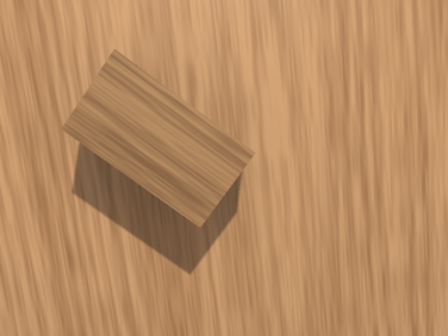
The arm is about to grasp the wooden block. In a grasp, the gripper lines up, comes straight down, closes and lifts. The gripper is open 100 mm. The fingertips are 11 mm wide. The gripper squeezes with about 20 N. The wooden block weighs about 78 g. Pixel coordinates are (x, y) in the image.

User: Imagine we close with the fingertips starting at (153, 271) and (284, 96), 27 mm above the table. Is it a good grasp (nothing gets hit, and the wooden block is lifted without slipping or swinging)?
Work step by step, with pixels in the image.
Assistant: Way in: clear.
The fingers overlap it by 18 mm from their tips.
Width at the pads: 39 mm
Once gripped, the pads press on it head-on.
Weight: about 78 g
Center of mass: (161, 138), 34 mm horizontally from the middle of where it's gripped
The pads can hold that.
Answer: Yes.
